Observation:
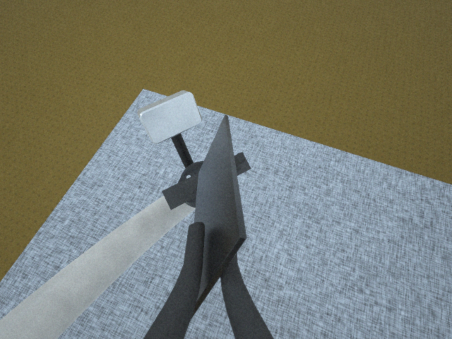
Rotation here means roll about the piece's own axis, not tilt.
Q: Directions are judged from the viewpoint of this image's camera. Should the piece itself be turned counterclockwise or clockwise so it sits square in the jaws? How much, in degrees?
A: counterclockwise, 25 degrees
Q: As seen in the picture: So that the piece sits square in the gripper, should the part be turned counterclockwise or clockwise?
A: counterclockwise
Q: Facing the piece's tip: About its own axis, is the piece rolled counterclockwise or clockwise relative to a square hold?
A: counterclockwise
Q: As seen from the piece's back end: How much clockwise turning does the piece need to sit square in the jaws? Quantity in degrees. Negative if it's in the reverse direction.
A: -25
